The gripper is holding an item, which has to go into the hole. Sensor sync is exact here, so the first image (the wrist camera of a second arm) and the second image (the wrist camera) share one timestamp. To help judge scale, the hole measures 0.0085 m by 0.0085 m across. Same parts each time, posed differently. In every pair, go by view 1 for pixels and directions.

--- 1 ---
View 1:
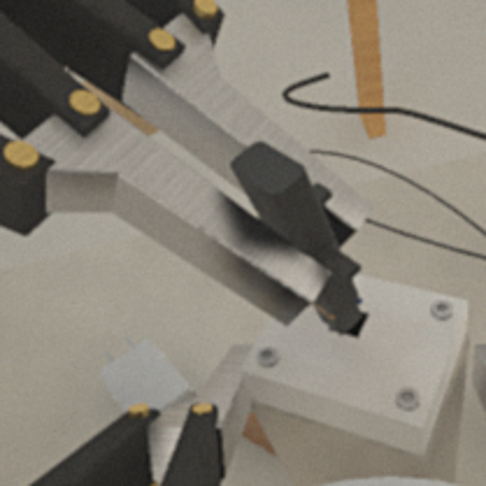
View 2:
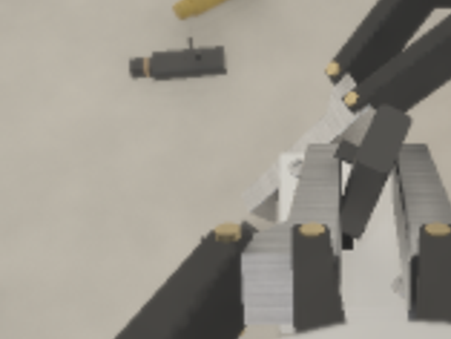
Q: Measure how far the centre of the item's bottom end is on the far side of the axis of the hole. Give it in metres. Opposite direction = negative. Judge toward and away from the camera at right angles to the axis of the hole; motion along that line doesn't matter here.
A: -0.003
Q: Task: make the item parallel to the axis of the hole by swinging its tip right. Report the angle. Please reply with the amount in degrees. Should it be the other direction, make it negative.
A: -9
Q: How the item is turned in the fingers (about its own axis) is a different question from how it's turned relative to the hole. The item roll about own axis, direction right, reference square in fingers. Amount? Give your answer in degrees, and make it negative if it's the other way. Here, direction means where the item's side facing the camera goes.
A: -23
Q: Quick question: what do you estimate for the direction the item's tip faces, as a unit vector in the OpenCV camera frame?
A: [0.26, 0.54, 0.80]

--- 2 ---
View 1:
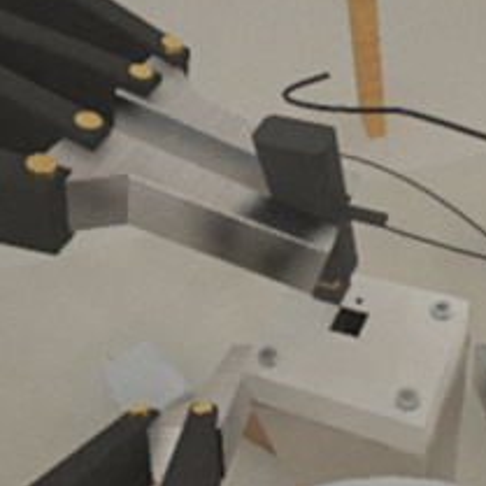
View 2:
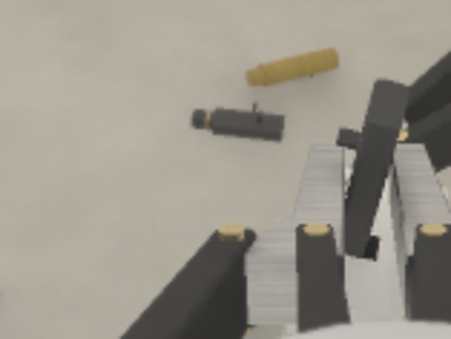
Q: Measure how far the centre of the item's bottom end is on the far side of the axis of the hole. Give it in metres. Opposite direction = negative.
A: 0.006
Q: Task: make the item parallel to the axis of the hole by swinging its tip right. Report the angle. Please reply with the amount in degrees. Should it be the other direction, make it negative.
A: -1
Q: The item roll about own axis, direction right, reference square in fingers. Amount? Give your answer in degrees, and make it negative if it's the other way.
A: -11
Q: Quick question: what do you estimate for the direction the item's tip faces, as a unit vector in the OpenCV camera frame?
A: [0.12, 0.55, 0.83]

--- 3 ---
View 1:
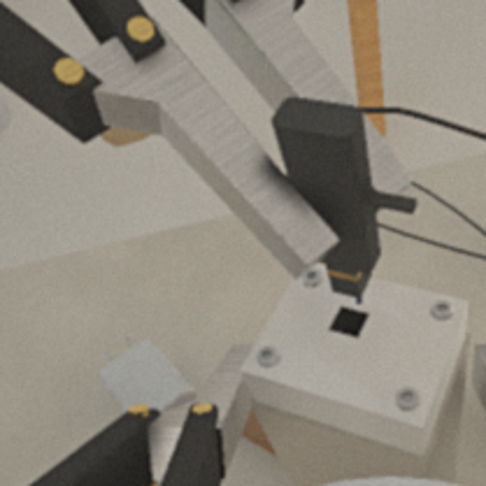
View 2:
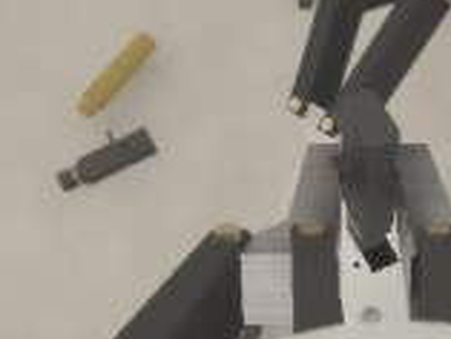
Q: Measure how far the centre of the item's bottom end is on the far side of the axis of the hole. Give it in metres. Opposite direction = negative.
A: 0.002
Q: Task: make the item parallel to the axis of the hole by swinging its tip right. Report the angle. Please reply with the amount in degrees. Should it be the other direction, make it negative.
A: -2
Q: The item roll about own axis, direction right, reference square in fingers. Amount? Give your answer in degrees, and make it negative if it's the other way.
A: 25
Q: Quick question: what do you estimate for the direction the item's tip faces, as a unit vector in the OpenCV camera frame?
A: [0.13, 0.53, 0.84]

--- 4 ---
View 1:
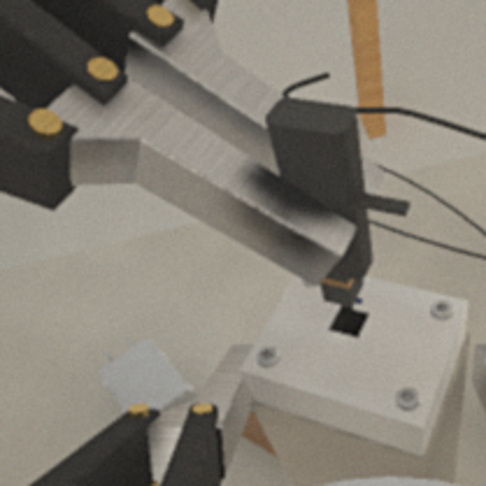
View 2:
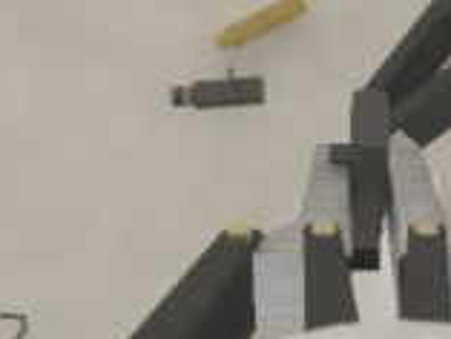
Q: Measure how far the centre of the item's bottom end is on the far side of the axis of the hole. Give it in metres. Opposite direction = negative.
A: 0.000
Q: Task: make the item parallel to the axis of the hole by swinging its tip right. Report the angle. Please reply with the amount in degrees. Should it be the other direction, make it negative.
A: 0
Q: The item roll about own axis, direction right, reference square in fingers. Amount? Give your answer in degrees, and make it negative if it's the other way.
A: 0
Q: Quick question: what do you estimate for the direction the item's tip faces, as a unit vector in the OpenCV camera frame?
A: [0.11, 0.58, 0.81]
